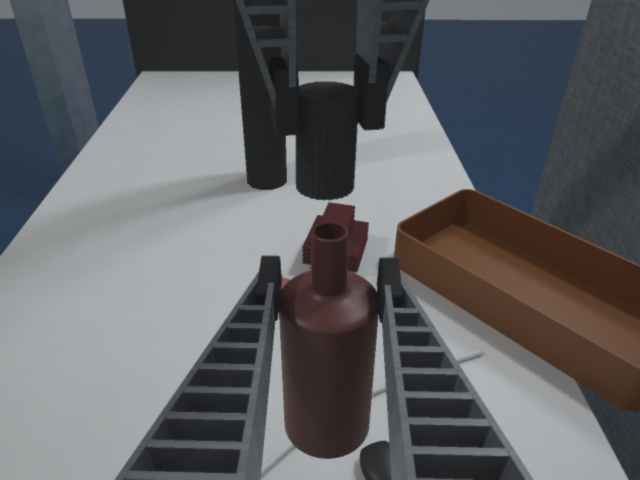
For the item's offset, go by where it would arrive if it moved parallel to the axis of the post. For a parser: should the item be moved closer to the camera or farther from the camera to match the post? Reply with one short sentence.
It should be moved closer to the camera.
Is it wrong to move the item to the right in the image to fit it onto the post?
No
